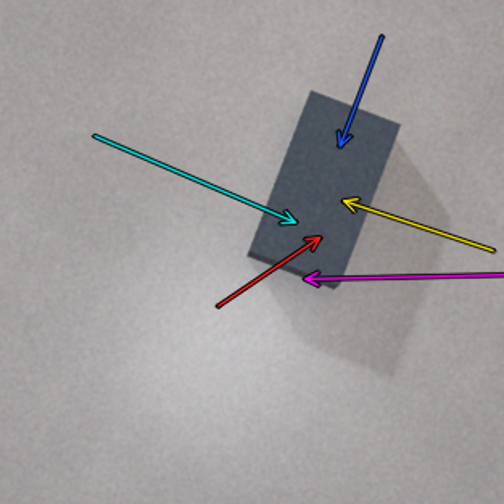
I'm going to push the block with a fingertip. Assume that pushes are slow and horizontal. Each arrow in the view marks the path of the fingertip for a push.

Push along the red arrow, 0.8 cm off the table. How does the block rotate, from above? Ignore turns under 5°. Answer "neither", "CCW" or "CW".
CCW
